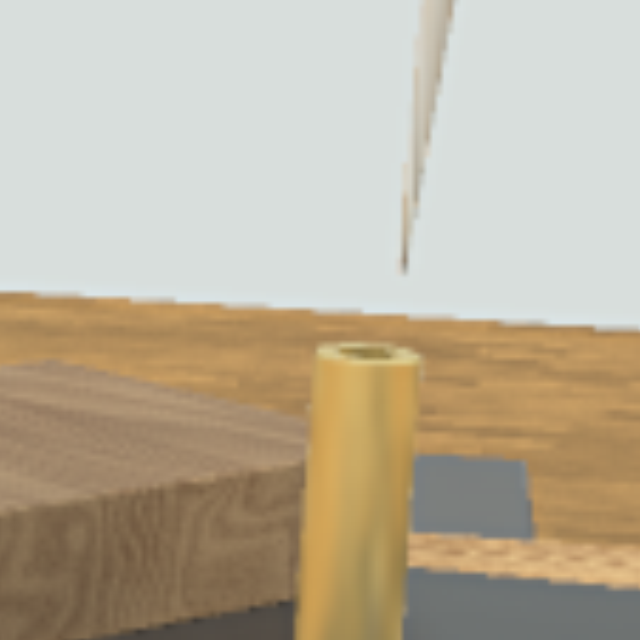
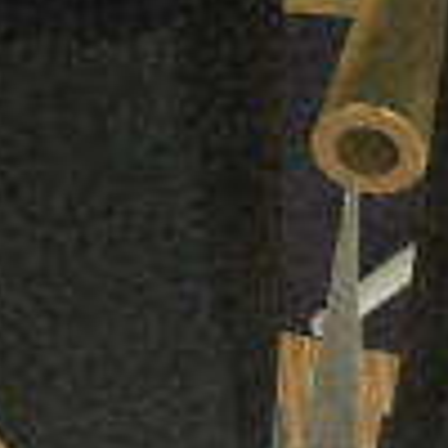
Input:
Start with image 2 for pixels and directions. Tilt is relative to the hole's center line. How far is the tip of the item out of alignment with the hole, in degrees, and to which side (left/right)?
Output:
6 degrees, left
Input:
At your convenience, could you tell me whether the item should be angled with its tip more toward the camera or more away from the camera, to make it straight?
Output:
Toward
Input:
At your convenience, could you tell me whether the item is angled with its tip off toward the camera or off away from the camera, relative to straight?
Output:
Away
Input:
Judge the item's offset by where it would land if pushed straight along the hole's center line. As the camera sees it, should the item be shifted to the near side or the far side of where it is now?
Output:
the far side
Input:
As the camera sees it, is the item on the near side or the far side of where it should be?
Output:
the near side
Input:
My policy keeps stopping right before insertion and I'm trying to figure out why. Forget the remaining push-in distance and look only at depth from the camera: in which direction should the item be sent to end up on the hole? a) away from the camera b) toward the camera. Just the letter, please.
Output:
a
